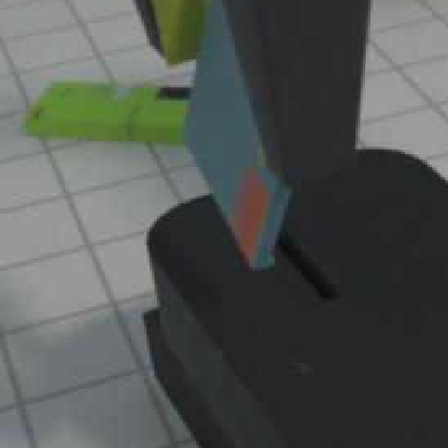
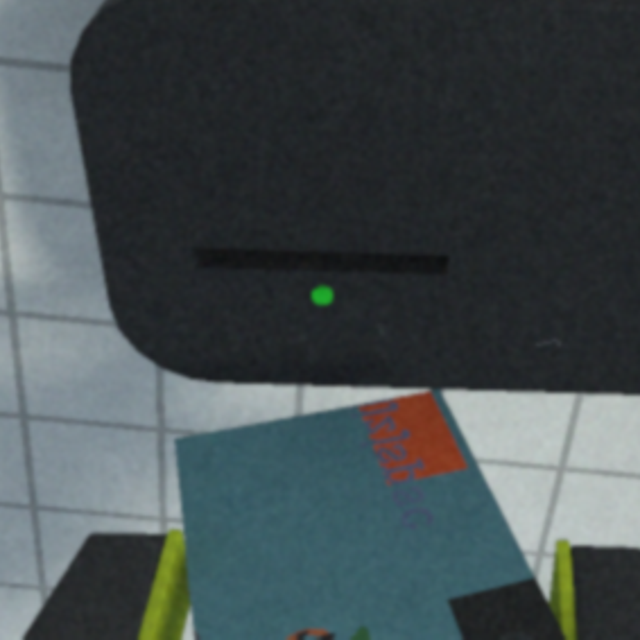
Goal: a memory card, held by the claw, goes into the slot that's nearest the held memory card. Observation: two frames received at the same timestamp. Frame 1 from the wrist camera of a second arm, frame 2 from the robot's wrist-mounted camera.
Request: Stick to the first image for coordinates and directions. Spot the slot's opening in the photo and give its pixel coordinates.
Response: x=293, y=253

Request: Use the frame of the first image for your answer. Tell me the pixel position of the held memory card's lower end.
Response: x=223, y=200

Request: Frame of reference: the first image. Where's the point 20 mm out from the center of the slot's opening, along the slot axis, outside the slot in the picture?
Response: x=279, y=121

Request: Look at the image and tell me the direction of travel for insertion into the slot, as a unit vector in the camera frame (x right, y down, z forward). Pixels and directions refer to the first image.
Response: [0.06, 0.75, 0.66]

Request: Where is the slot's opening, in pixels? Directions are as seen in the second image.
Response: x=321, y=261

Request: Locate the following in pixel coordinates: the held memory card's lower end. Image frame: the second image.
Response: x=312, y=421

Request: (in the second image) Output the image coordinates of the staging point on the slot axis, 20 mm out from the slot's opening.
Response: x=288, y=421

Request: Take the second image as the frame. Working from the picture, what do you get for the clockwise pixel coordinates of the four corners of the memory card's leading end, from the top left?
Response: x=174, y=437, x=439, y=387, x=439, y=406, x=176, y=457

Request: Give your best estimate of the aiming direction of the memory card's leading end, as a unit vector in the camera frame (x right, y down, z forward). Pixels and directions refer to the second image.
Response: [-0.31, -0.31, 0.90]

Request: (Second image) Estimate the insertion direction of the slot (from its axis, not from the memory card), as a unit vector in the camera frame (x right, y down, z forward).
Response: [0.01, -0.50, 0.86]

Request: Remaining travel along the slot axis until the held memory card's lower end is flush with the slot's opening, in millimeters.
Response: 11.6 mm

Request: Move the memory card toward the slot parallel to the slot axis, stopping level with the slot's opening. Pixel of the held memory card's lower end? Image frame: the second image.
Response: x=328, y=332

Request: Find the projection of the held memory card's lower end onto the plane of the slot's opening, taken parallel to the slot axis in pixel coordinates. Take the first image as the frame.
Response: x=234, y=275

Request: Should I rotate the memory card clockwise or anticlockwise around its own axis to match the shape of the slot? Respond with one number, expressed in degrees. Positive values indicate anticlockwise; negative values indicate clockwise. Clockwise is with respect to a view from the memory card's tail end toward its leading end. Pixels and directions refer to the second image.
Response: 0

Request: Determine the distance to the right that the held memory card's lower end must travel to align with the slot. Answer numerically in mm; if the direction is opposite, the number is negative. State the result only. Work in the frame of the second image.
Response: -2.0

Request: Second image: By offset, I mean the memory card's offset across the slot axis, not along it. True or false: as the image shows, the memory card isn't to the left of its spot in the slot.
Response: True

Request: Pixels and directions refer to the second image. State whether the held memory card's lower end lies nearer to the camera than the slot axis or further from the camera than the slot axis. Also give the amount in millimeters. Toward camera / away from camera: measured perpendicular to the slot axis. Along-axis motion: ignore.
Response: further, 8.8 mm

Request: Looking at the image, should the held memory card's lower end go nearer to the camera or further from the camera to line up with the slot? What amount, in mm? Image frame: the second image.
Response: nearer, 8.8 mm

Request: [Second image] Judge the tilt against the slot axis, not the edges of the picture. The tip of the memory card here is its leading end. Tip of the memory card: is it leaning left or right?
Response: Left.

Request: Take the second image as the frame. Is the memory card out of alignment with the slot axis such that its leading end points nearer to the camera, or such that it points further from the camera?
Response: further

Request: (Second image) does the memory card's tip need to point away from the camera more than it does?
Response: no
